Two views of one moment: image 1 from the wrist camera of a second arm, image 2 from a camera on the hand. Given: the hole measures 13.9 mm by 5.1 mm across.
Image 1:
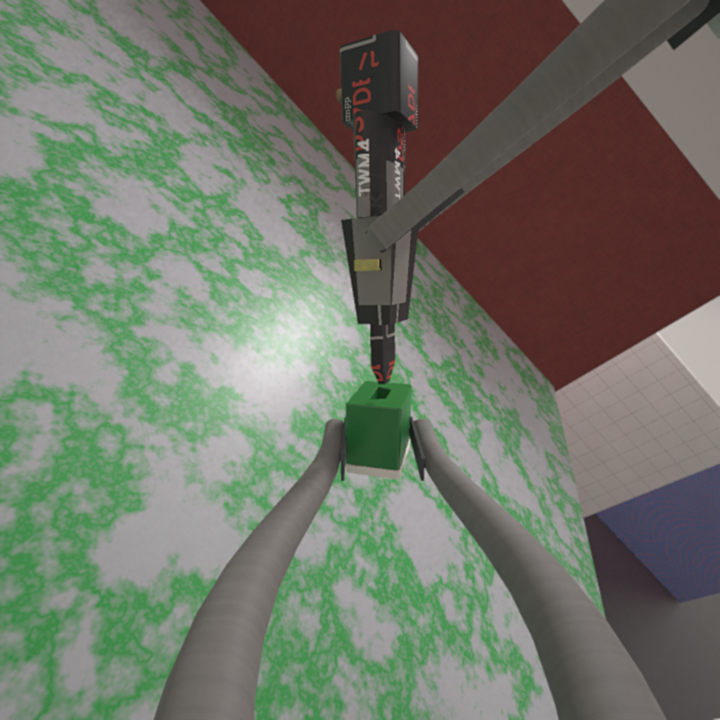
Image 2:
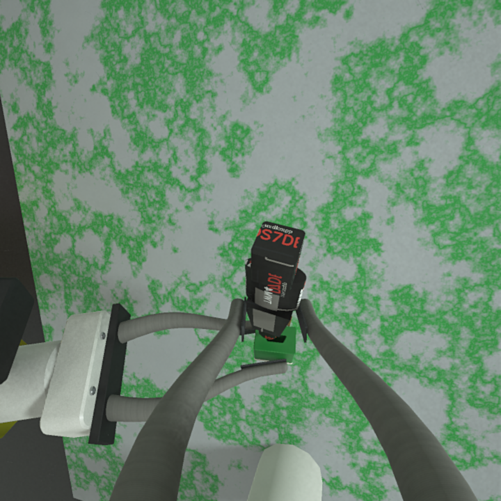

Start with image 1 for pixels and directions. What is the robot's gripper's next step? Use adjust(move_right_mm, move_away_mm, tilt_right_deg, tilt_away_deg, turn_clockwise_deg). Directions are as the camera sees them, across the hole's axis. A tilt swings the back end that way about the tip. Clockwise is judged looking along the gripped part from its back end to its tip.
adjust(-1.1, 5.6, 2, -2, -12)
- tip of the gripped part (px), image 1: (384, 382)
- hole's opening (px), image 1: (381, 393)
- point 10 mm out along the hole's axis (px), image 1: (381, 364)
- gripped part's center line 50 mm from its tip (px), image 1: (382, 220)
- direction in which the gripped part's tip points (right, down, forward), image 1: [0.03, 0.98, 0.20]
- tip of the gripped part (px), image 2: (266, 337)
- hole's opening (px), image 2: (275, 338)
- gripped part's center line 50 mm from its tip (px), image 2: (271, 299)
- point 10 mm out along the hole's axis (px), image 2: (275, 332)
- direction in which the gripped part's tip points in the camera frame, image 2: [0.00, 0.62, 0.79]
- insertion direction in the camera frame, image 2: [0.03, 0.58, 0.81]
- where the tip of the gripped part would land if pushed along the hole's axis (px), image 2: (266, 340)
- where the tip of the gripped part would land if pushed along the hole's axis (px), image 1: (384, 398)

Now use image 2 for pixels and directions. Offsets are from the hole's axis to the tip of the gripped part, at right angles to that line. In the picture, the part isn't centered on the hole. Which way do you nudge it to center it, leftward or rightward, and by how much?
Rightward, 5.3 mm

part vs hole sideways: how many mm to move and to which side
5.3 mm, right
